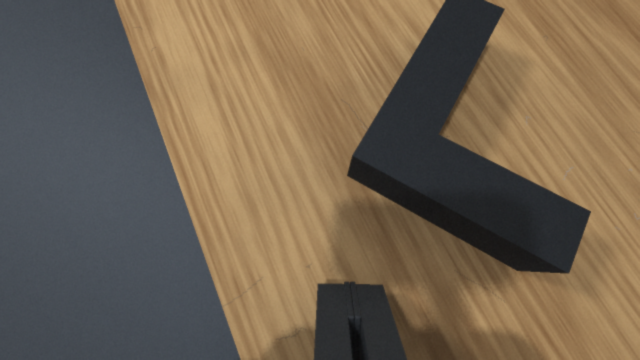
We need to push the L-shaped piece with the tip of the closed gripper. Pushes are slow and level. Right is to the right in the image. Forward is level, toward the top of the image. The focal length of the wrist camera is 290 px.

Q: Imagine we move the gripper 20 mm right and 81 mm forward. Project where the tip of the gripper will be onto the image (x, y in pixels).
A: (387, 122)

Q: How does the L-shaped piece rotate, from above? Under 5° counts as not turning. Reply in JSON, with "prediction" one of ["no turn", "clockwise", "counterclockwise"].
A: {"prediction": "clockwise"}

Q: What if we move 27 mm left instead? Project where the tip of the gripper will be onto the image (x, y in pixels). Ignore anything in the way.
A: (282, 303)

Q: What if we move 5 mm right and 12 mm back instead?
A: (363, 335)

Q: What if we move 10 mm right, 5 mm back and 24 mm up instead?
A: (386, 331)

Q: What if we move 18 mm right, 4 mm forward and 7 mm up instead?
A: (398, 296)
